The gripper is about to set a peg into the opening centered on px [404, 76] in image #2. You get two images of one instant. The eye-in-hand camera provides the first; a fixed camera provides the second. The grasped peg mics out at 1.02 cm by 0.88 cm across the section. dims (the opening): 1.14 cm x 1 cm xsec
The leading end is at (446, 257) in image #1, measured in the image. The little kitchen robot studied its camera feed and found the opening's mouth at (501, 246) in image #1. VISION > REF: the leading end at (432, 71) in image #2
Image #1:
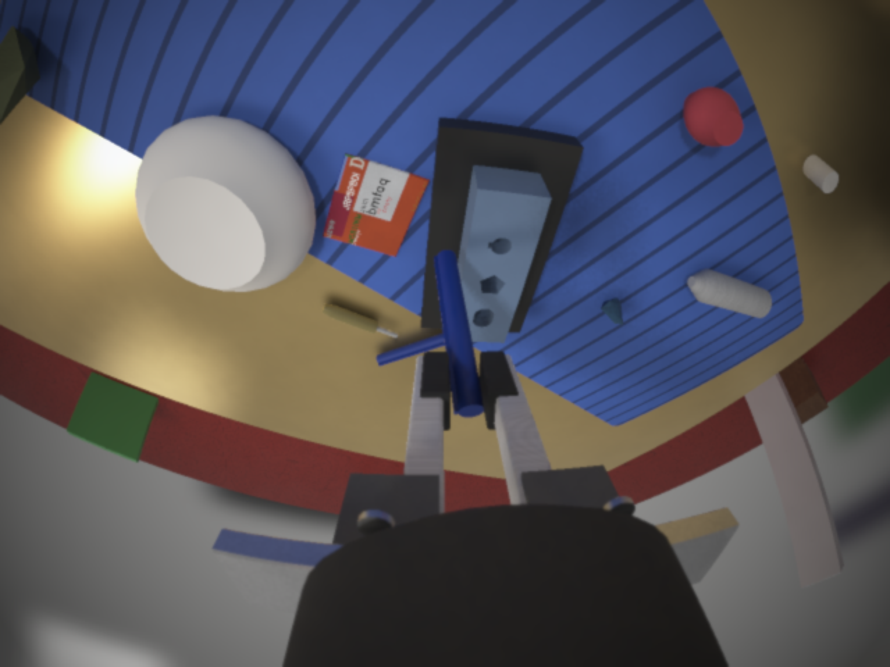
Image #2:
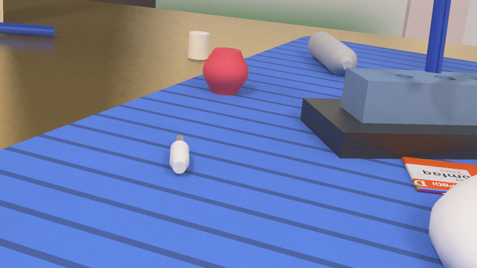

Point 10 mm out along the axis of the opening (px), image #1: (504, 259)
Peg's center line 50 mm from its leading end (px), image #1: (460, 343)
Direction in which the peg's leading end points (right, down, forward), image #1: [-0.10, -0.77, 0.63]
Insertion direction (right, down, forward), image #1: [-0.01, -0.77, 0.64]
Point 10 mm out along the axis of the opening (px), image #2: (407, 59)
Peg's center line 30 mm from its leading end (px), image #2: (440, 16)
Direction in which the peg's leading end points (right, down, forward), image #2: [-0.07, 0.97, 0.22]
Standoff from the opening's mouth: 8.8 mm
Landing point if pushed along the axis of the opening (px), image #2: (430, 87)
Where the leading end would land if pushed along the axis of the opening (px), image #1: (446, 245)
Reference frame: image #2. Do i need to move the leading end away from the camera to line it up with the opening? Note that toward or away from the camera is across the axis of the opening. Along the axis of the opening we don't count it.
Yes
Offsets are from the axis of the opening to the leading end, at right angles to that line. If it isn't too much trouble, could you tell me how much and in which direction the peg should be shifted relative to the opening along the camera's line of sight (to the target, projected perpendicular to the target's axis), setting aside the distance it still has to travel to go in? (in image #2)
22.0 mm away from the camera
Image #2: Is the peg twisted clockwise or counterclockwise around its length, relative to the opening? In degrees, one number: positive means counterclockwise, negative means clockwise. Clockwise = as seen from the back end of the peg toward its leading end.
6
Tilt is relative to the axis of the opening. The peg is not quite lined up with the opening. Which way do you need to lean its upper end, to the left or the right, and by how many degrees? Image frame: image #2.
To the right, 3°
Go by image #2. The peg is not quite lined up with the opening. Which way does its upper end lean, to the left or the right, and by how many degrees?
To the left, 3°
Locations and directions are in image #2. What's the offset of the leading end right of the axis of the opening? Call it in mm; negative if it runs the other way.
14.8
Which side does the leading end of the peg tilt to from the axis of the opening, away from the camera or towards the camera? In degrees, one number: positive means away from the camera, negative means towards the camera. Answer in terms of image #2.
-4
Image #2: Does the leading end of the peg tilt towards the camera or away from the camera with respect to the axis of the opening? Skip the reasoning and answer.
Towards
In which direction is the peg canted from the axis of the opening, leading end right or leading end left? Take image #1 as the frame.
Left
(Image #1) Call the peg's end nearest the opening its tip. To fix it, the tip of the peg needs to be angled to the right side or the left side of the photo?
It needs to be angled to the right side.
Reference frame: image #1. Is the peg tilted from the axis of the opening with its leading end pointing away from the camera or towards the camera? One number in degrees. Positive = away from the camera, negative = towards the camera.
-1
